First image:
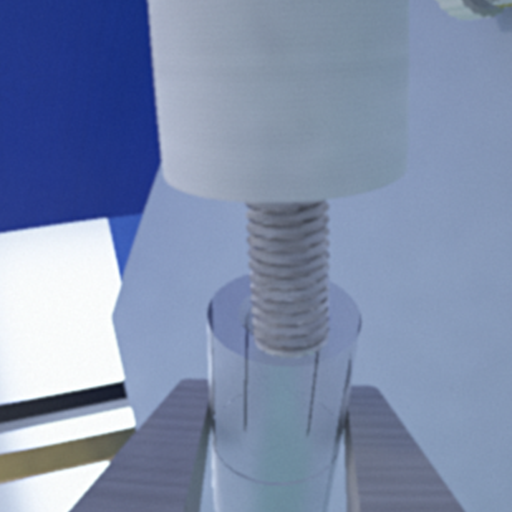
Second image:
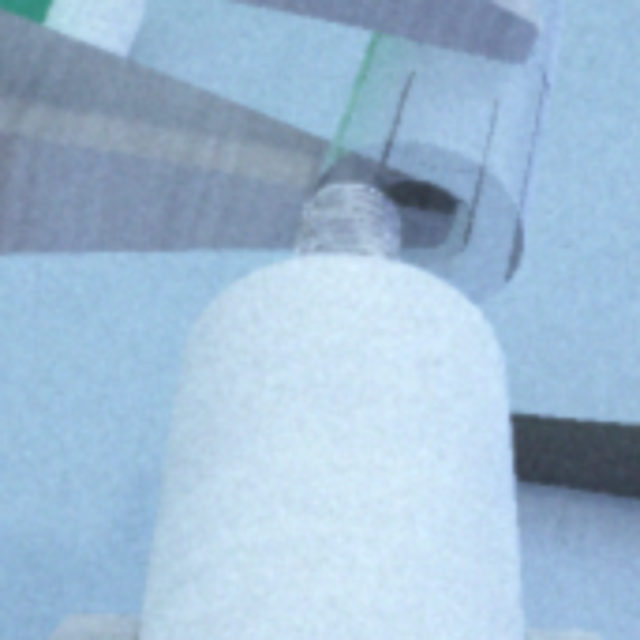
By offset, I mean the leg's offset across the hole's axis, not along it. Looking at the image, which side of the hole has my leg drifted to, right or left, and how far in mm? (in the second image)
Left, 6.4 mm
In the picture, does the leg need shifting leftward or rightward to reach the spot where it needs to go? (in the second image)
It needs shifting rightward.
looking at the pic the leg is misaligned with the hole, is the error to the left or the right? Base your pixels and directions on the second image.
to the left
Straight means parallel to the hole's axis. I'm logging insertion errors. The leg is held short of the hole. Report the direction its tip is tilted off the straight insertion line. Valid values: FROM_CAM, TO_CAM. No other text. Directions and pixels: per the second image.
FROM_CAM
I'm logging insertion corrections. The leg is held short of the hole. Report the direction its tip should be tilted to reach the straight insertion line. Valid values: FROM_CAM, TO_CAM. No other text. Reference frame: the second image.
TO_CAM
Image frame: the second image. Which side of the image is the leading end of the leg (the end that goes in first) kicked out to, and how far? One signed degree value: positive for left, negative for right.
10°
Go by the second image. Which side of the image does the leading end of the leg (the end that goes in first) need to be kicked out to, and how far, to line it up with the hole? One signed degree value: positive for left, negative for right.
-10°
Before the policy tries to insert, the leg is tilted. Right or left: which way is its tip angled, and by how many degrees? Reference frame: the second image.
Left, 10 degrees
